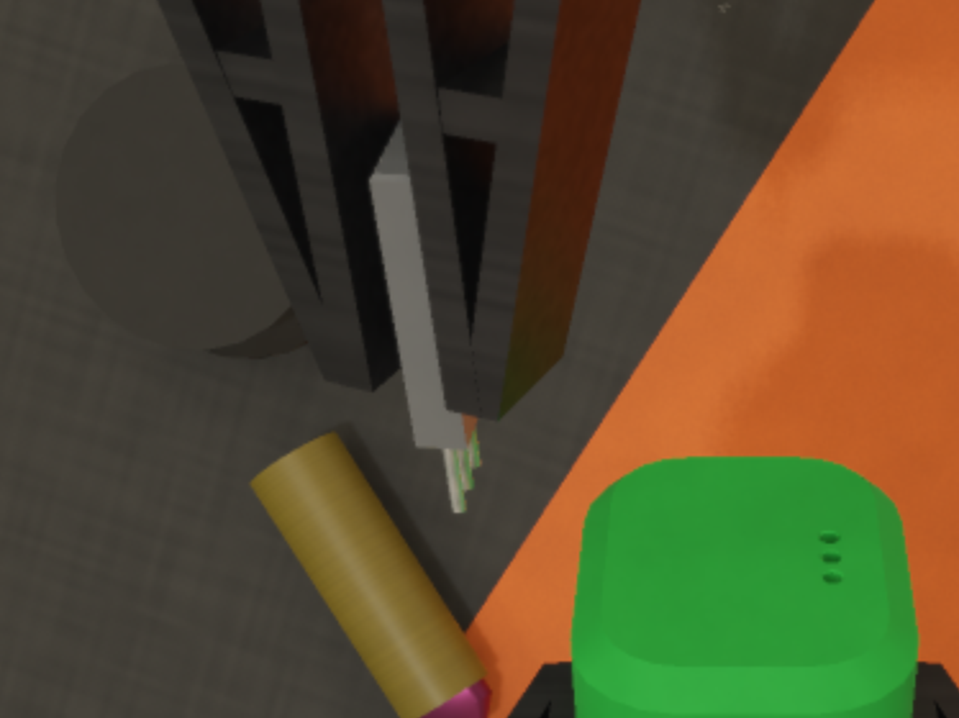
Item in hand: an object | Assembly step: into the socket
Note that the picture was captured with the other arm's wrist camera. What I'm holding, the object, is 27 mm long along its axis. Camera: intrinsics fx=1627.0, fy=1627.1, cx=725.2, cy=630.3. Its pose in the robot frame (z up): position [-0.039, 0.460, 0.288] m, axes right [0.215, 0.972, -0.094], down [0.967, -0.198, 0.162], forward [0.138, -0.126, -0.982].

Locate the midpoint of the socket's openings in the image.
[830, 556]

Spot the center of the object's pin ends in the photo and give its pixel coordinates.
[466, 486]

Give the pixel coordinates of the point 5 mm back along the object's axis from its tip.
[458, 431]

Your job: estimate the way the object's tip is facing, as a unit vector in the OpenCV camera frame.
[0.00, 0.71, 0.71]

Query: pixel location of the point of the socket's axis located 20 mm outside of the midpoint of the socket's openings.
[842, 322]

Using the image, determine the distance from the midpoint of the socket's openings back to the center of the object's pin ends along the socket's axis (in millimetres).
7.5

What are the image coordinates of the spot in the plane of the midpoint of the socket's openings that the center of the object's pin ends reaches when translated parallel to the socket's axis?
[476, 568]

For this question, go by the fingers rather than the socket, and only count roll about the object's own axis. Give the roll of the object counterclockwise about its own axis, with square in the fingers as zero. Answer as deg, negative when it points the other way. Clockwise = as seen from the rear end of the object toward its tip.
17

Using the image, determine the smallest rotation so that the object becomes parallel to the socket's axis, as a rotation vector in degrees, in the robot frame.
[-1, -6, 0]

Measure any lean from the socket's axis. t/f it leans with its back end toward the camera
true

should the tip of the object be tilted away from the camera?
no

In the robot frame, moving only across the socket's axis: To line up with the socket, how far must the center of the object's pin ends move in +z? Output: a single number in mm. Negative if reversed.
-3.9

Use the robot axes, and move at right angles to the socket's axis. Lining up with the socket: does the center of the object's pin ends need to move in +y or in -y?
+y

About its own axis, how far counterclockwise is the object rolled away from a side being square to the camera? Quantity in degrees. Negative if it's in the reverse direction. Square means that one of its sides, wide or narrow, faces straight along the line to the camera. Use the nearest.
-18

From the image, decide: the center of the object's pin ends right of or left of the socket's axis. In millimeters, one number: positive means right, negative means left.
-26.9

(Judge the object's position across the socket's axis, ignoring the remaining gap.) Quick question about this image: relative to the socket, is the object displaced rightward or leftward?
It's displaced leftward.

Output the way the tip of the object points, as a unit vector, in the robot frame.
[0.78, -0.23, -0.58]
